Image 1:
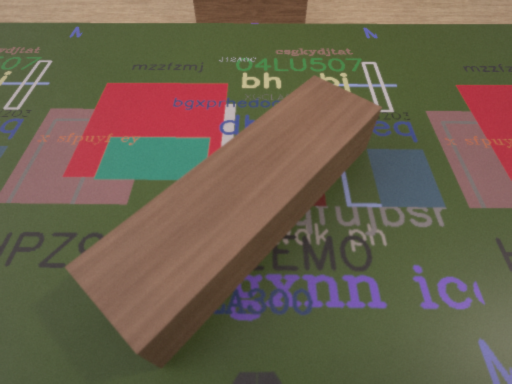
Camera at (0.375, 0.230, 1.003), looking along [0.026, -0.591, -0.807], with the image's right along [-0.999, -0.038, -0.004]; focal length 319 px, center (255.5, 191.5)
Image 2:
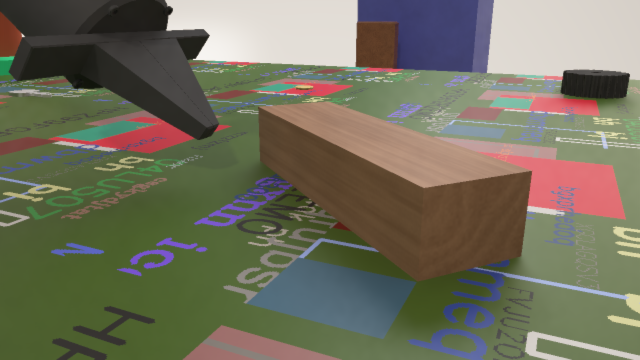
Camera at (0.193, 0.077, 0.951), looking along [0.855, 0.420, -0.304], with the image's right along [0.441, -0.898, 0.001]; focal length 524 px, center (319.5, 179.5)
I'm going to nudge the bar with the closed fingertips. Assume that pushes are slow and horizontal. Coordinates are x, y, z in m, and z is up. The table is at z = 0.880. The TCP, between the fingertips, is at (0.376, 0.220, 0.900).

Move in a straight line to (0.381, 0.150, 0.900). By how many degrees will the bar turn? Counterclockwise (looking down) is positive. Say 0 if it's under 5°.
-13
